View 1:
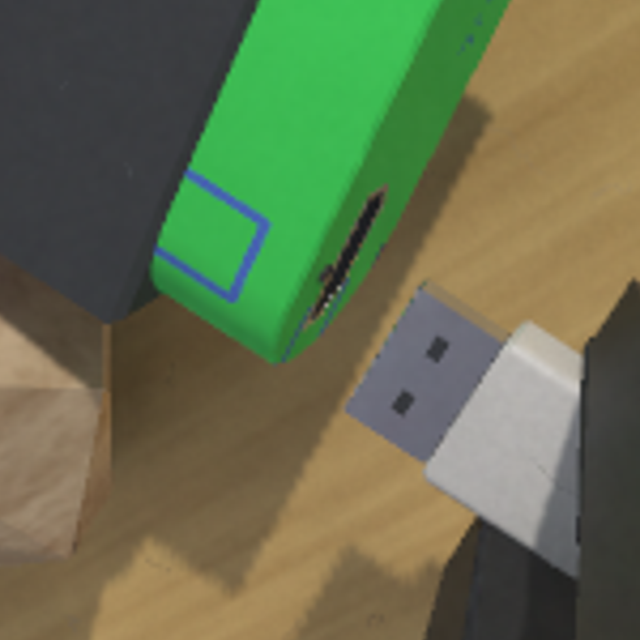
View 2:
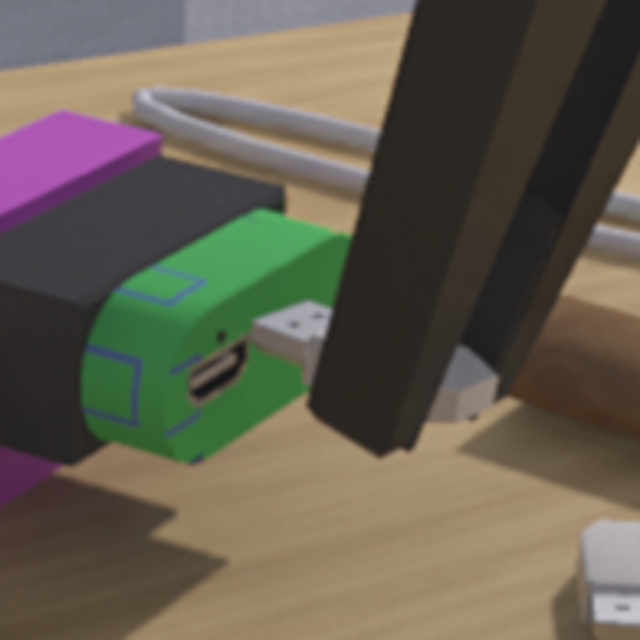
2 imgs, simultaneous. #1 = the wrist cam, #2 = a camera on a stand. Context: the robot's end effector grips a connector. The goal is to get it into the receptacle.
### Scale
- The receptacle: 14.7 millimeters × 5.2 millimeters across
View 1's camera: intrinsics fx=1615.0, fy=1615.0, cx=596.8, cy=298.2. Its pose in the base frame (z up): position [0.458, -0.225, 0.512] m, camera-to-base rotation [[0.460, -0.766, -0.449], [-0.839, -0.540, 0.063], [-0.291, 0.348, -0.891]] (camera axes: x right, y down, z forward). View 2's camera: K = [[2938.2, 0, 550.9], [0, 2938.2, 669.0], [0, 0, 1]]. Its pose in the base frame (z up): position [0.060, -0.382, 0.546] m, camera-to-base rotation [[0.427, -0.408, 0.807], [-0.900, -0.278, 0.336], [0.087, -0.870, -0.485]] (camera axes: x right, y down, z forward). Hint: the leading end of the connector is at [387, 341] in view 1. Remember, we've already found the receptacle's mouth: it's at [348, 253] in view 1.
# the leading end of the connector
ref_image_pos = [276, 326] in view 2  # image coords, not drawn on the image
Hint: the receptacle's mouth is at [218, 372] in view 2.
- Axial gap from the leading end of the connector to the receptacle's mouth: 8.8 mm
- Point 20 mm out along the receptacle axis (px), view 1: [526, 369]
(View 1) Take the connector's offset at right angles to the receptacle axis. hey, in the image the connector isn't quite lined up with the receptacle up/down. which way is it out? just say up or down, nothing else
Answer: down
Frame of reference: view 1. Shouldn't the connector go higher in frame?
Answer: Yes
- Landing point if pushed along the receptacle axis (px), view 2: [220, 310]
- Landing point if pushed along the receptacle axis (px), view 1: [304, 287]
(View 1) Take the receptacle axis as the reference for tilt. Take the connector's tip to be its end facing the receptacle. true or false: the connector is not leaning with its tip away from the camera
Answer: true
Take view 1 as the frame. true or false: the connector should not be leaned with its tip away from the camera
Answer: false
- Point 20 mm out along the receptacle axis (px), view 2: [346, 408]
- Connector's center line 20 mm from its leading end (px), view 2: [403, 372]
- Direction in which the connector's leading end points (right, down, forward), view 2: [-0.87, -0.35, 0.34]
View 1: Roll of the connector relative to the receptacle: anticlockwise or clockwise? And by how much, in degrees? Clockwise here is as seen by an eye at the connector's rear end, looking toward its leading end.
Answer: 7 deg clockwise
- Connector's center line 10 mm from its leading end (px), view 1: [481, 403]
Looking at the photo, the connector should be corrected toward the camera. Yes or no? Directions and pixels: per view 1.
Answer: No
